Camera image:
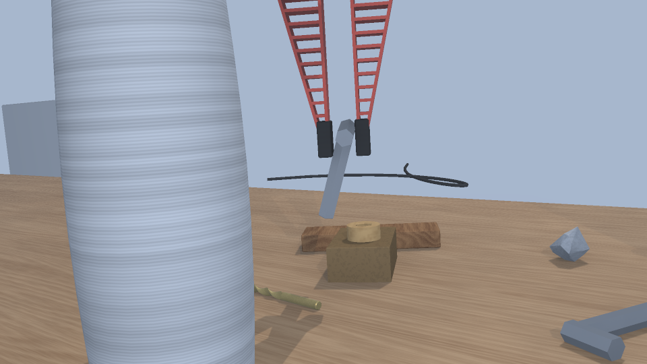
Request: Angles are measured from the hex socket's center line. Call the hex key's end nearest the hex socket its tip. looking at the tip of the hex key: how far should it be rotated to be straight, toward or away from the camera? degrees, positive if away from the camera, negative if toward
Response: -13°
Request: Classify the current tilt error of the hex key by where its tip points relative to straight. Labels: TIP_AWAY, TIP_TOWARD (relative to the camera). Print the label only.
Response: TIP_AWAY
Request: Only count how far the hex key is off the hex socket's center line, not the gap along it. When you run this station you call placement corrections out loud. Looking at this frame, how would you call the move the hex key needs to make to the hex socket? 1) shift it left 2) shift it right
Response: 2
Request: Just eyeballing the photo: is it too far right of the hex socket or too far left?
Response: It's too far left.
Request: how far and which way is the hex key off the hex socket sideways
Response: 20 mm left
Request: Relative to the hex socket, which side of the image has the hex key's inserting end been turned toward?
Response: Left
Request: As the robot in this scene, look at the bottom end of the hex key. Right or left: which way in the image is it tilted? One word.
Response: left
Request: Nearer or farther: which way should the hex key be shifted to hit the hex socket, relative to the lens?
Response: Farther
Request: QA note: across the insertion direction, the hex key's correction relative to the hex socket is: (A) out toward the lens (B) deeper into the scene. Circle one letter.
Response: B
